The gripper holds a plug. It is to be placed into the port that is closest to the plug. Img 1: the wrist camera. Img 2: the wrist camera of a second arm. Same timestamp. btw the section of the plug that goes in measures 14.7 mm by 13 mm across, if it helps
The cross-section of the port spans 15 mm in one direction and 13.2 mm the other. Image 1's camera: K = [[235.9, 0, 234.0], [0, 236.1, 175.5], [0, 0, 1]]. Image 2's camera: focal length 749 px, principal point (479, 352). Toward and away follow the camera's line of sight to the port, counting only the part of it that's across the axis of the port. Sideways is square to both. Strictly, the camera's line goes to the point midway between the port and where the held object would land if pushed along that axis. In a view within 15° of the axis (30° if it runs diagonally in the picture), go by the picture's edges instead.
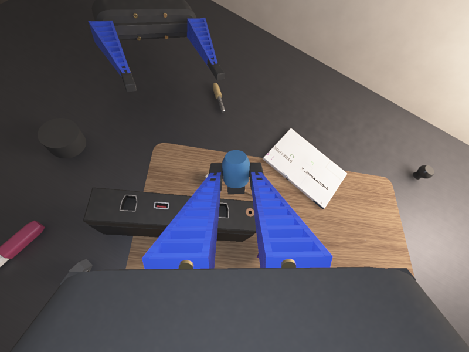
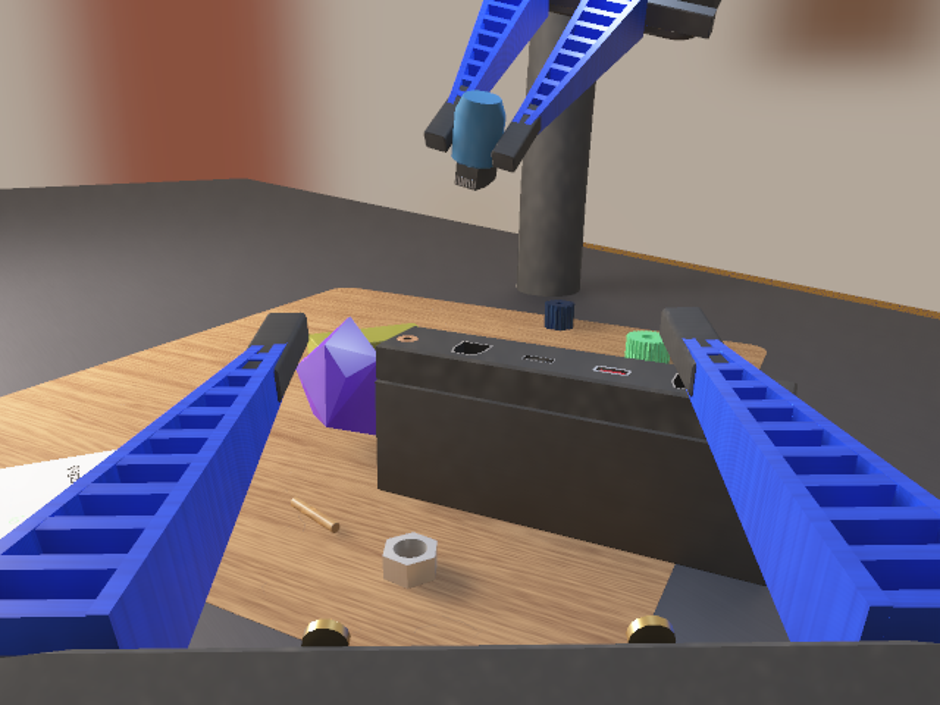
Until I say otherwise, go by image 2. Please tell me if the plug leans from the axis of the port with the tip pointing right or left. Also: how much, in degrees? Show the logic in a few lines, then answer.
Tip at (473, 181)
30 mm back along its center line: (481, 106)
If it were straight, that would be at (474, 101)
The difference has a component of 6.9 px right
At about 2.66 px/mm, that's 6.9 / 2.66 = 2.6 mm
Its rear end leans asin(2.6 / 30) = 5° that way, so its tip points left
Answer: 5° left
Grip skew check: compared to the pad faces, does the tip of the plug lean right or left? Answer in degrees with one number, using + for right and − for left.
0
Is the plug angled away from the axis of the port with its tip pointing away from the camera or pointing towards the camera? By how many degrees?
20° away
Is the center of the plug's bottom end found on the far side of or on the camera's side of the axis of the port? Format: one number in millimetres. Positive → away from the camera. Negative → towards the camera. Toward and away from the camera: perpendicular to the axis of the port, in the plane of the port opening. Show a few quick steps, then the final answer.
Image 2: tip at (473, 181), port at (470, 348)
Image 1: tip at (236, 186), port at (222, 210)
Let g be the gap along the axis, d the offset away from image 2's camera, and s the offset to the right in image 2
s ≈ 0.0 mm
In image 2 it looks 65.9 mm out along the axis: 0.95 g + 0.31 d = 65.9
In image 1 it looks -0.1 mm across the axis (right is positive): 0.8 d - 0.61 s = -0.1
Solving: g = 69.4 mm, d = -0.1 mm
Answer: -0.1
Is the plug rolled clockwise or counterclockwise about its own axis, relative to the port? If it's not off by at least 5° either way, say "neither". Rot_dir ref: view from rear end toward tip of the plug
neither
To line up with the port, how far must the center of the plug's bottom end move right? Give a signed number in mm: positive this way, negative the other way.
0.0
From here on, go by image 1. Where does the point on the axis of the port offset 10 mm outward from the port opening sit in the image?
(223, 207)
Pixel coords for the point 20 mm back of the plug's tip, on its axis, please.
(235, 169)
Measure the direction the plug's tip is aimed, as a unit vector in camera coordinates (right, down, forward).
[0.01, 0.64, 0.77]
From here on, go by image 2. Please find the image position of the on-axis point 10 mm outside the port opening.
(470, 325)
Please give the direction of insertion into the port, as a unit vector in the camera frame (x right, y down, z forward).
[-0.02, 0.95, 0.31]
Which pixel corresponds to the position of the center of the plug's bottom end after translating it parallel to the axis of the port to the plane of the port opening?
(470, 348)
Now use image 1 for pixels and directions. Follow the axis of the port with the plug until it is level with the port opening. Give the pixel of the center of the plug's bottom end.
(221, 210)
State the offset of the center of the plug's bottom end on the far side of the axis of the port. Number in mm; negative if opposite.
0.0
